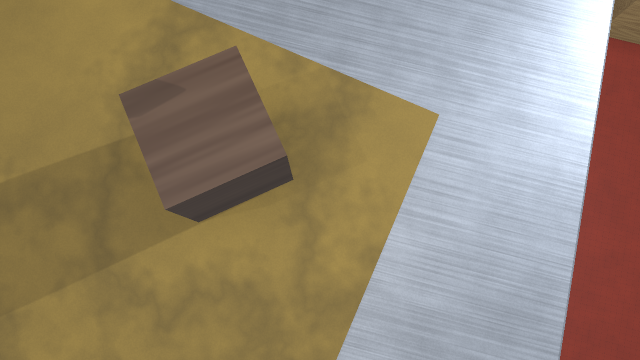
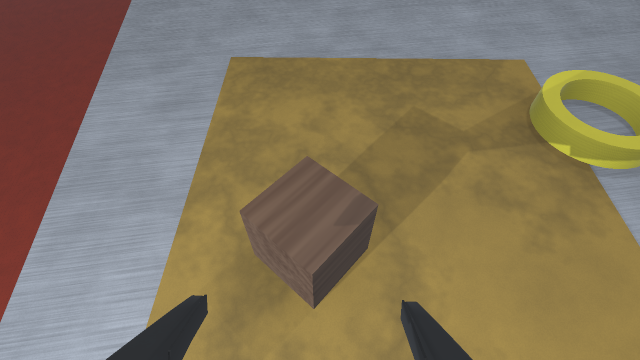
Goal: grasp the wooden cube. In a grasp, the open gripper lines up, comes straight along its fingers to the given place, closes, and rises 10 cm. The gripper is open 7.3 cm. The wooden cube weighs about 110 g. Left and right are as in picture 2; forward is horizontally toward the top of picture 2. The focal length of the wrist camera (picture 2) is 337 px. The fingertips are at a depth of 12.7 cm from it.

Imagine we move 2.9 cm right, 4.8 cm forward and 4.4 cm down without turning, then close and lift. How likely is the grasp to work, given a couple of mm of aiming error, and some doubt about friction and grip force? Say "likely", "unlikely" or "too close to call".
unlikely

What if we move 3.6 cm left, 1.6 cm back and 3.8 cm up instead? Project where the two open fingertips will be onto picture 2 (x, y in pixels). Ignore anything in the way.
(18, 319) and (297, 327)

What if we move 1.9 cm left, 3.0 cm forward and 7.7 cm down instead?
(219, 294) and (338, 297)
